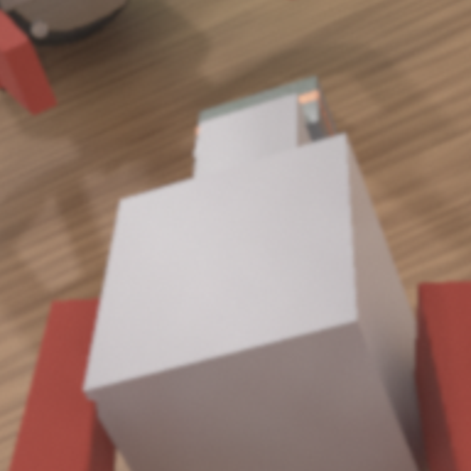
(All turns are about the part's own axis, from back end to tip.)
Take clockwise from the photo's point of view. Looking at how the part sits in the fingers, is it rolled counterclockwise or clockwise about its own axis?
Counterclockwise

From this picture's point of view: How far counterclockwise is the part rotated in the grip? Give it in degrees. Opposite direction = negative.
17

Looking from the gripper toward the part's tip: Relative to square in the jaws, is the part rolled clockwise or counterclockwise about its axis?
Counterclockwise

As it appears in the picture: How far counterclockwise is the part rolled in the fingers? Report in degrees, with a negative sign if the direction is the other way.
17
